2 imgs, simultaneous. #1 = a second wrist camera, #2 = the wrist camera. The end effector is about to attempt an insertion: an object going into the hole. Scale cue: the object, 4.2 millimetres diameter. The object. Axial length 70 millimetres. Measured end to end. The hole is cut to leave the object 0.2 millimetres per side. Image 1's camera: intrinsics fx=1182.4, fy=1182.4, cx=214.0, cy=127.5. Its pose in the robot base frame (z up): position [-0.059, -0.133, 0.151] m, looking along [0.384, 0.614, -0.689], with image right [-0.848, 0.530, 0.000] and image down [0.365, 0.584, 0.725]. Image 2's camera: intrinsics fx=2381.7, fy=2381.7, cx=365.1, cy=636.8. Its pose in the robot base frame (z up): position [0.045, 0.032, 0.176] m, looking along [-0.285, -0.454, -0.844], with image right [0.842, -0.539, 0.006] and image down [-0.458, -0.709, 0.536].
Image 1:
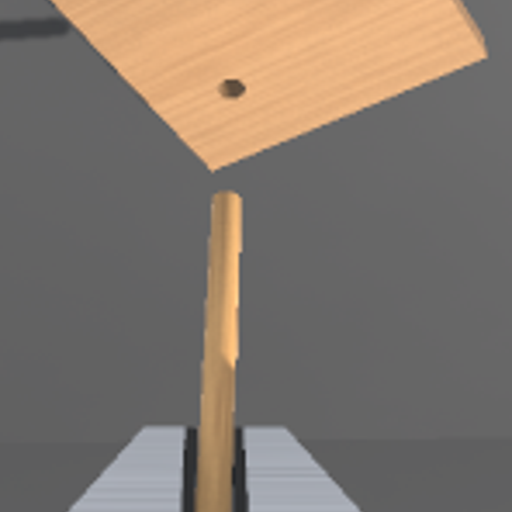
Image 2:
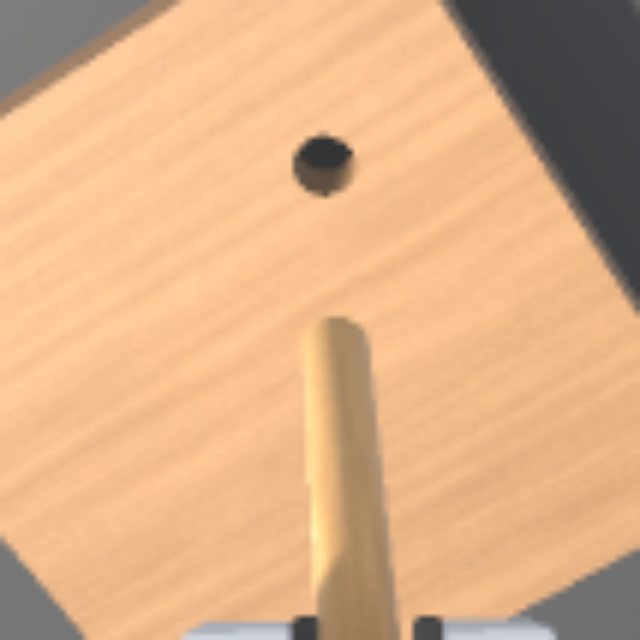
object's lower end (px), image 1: [226, 200]
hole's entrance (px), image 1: [231, 89]
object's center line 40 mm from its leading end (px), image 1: [215, 453]
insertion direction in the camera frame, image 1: [0.00, -0.72, 0.69]
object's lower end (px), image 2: [335, 347]
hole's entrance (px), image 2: [324, 166]
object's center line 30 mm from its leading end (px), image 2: [356, 603]
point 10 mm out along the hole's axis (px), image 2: [322, 221]
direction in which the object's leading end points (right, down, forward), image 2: [-0.05, -0.54, 0.84]
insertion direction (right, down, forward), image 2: [-0.01, -0.54, 0.84]
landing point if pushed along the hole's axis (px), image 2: [337, 194]
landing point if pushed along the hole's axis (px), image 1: [225, 79]

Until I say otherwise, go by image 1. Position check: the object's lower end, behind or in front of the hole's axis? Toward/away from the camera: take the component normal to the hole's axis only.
in front

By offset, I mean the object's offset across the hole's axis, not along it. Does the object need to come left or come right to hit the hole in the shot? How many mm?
Right, 0.9 mm

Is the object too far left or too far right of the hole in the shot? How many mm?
Left, 0.9 mm

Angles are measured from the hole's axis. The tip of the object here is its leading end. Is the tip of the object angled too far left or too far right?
Too far right

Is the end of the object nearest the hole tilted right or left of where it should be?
right

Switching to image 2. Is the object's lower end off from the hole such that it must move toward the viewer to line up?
yes

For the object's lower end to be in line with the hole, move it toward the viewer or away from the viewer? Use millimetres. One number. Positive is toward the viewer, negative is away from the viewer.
+2.1
